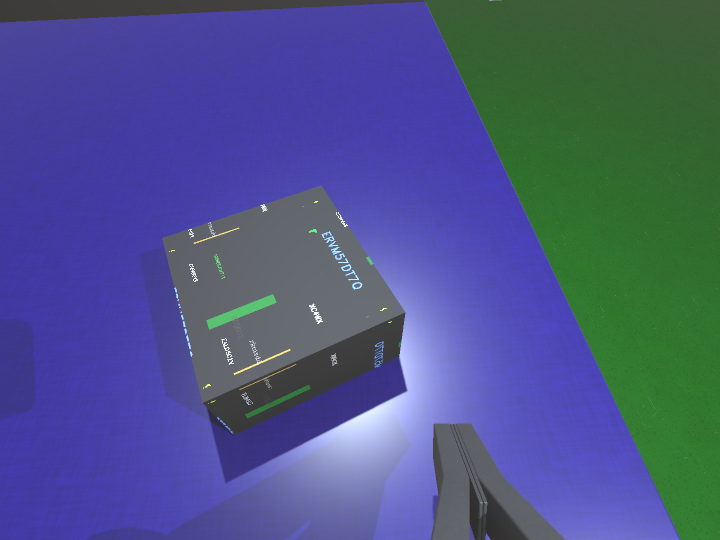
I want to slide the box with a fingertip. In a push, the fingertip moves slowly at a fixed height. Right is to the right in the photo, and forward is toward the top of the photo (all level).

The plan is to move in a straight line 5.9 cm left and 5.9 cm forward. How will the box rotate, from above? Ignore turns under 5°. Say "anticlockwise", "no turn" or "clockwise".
no turn

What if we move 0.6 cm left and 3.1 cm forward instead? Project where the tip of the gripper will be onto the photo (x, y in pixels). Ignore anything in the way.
(427, 361)

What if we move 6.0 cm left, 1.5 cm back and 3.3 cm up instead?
(258, 468)

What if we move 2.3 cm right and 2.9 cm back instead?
(539, 536)

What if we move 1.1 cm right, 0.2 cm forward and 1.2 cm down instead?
(475, 444)
